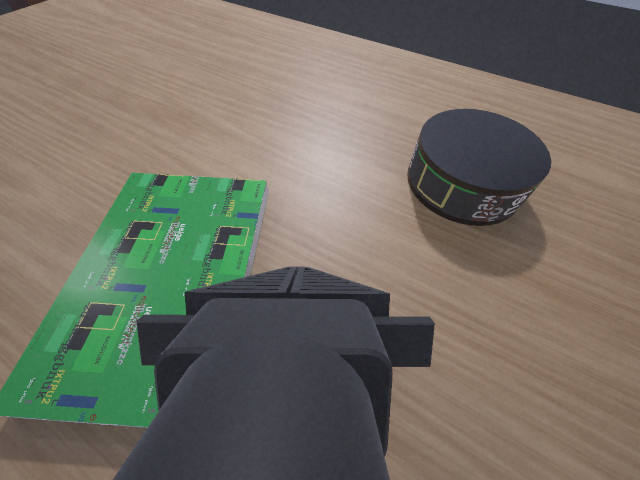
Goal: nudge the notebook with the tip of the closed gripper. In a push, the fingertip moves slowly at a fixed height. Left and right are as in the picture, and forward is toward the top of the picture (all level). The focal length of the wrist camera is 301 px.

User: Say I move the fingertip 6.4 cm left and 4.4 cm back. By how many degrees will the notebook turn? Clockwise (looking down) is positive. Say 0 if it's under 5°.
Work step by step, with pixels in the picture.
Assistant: The push goes from [298, 280] to [164, 360].
In the picture, it goes mostly left.
The center of mass is at [164, 274].
The push's line passes below the center of mass.
Pushing left, below the center of mass, turns it clockwise.
Answer: 27

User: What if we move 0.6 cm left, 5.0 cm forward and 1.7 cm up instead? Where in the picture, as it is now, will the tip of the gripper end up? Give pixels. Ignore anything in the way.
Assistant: [290, 196]
